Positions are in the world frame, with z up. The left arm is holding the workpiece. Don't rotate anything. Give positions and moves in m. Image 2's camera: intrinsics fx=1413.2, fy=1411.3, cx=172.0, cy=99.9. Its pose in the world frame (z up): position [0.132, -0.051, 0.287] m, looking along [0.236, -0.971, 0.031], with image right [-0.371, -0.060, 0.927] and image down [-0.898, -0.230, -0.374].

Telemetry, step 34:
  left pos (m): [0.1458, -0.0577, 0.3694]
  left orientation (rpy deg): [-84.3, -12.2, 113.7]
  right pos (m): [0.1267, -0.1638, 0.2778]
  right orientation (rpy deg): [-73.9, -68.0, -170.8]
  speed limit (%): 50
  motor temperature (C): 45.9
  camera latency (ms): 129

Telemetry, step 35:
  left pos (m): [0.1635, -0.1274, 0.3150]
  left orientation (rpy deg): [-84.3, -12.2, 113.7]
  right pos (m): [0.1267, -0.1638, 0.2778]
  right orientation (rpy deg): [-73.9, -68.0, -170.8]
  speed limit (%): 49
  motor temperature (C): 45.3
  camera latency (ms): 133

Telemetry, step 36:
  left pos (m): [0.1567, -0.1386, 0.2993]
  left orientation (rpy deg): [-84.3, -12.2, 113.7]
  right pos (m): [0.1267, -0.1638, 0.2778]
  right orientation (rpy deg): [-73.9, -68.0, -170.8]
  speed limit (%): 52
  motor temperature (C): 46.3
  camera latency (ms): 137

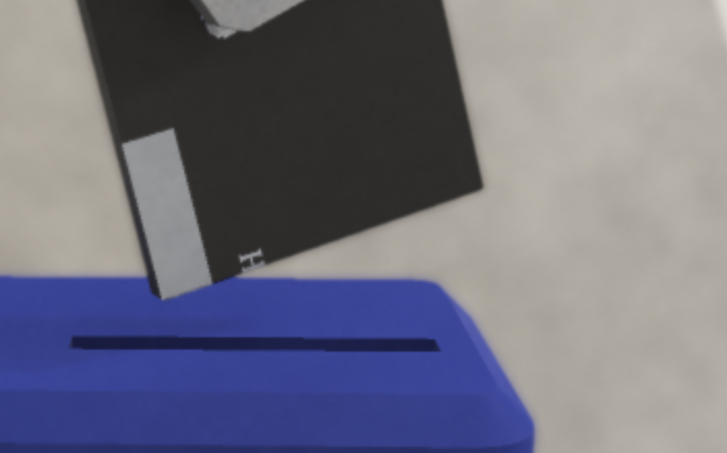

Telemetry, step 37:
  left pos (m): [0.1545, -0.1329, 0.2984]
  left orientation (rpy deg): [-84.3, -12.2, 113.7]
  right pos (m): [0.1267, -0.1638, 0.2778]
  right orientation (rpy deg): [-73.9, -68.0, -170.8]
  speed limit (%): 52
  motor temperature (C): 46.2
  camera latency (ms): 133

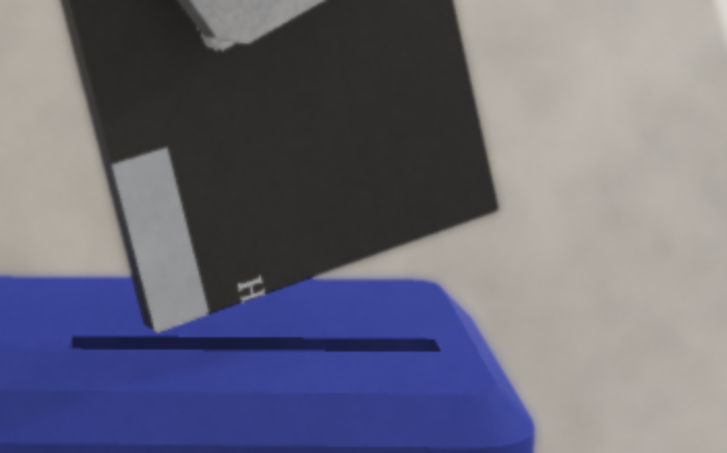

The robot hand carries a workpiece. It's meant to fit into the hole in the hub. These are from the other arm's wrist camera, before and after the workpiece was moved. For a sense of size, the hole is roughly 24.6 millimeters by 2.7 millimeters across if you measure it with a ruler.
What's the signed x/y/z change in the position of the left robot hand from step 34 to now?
[0.0087, -0.0752, -0.0710]
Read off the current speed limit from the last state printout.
52%
